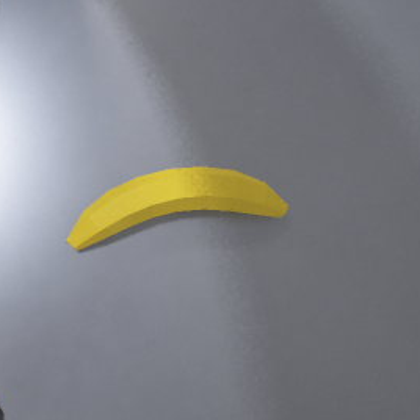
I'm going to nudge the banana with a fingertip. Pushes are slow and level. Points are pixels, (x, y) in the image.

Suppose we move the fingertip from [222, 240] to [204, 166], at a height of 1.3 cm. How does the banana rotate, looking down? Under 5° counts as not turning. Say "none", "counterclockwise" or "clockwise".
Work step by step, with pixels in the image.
In the image, it goes mostly up.
The center of mass is at [174, 198].
The push's line passes right of the center of mass.
Pushing up, right of the center of mass, turns it counterclockwise.
Answer: counterclockwise
